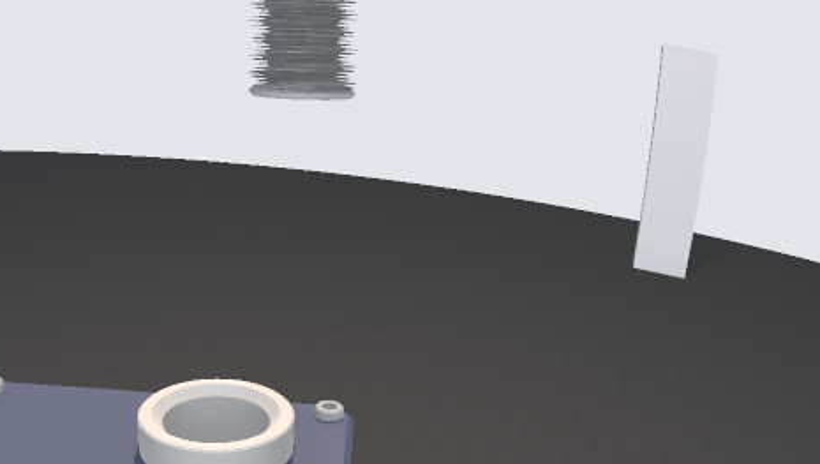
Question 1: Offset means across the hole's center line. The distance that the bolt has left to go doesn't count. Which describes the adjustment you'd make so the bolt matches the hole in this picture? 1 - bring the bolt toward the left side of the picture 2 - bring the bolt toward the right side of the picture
1

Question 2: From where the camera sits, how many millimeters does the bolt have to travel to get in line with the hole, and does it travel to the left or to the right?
15.4 mm, to the left

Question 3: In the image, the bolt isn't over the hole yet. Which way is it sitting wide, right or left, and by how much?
Right, 15.4 mm

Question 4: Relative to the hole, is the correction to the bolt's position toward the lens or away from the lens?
Toward the lens
